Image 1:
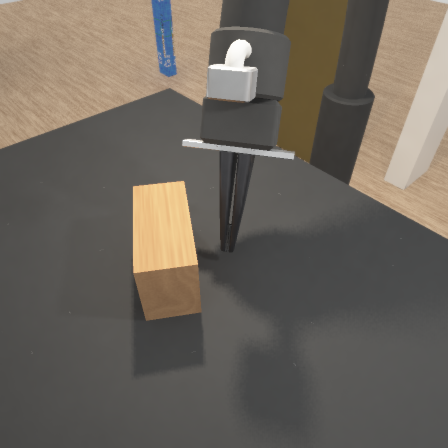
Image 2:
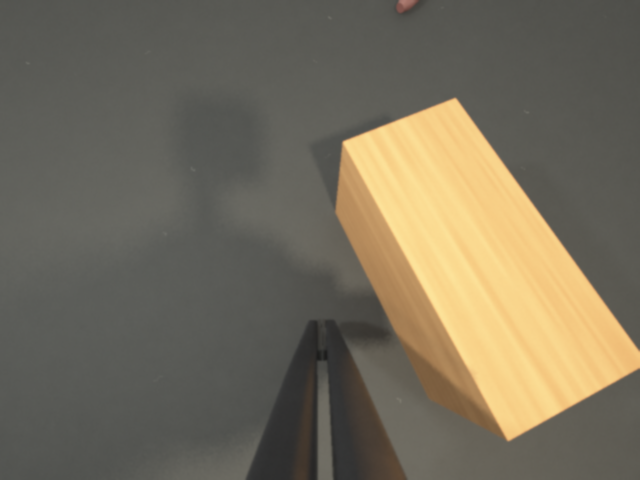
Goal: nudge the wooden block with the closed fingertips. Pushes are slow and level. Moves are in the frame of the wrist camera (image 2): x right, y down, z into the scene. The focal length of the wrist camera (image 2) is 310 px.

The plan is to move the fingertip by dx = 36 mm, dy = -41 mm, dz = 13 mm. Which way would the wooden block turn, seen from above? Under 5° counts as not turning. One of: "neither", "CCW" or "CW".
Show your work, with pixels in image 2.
The push goes from [321, 323] to [385, 242].
In image 2, it goes mostly up.
The center of mass is at [440, 263]. Projected to the push's height, it's at [427, 272].
The push's line passes left of the center of mass.
Pushing up, left of the center of mass, turns it clockwise.
Answer: CW
